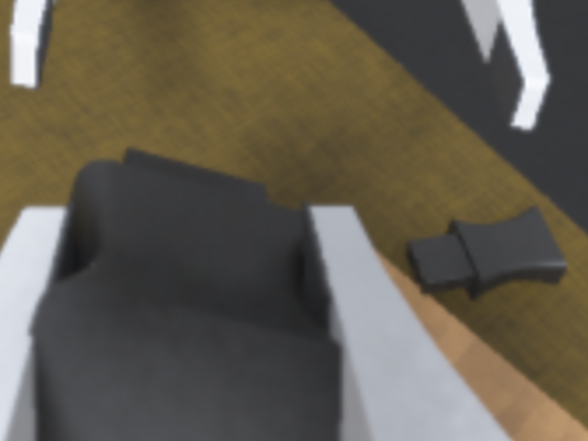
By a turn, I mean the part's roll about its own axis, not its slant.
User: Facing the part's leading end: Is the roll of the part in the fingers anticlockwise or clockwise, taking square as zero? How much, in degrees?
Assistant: Anticlockwise, 16°
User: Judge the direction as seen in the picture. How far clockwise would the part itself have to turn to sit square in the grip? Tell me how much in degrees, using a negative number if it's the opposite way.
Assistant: -16
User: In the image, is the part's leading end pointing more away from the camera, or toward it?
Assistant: Away
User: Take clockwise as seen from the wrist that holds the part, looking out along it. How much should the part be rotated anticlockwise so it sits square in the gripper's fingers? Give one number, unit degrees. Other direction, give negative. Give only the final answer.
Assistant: 16
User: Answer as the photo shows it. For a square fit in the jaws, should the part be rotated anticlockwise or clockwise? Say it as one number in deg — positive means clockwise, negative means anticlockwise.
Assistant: -16
